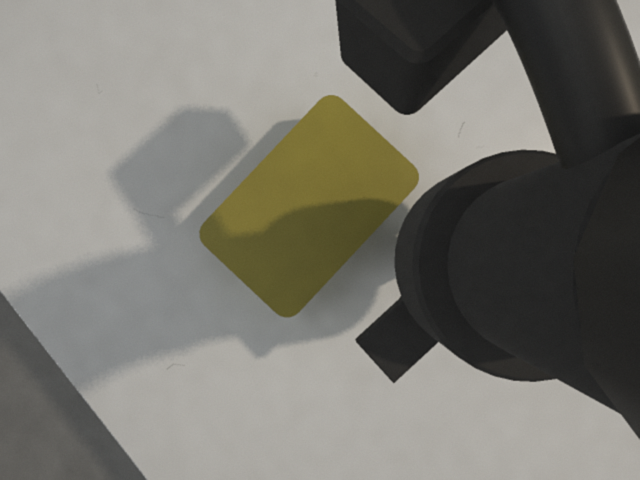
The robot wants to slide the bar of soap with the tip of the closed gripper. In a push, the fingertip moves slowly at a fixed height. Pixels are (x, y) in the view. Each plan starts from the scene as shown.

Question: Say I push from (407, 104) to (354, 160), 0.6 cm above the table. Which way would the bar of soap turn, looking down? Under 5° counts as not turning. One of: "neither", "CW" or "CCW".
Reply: neither

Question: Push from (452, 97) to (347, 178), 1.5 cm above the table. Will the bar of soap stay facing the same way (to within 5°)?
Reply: Yes.

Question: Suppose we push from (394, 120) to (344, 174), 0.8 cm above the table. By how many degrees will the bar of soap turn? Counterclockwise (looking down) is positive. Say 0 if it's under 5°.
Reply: 0

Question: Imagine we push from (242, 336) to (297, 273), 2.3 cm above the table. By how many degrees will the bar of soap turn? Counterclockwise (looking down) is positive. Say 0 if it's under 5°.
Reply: 8

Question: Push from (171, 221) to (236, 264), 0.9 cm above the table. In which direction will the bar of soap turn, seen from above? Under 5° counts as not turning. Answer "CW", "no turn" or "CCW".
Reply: CCW

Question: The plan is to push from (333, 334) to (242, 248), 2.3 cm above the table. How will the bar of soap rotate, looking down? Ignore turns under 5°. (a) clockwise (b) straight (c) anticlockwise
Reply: a

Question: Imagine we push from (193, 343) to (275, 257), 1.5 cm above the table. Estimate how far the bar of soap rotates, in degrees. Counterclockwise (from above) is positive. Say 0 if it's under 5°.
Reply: 0
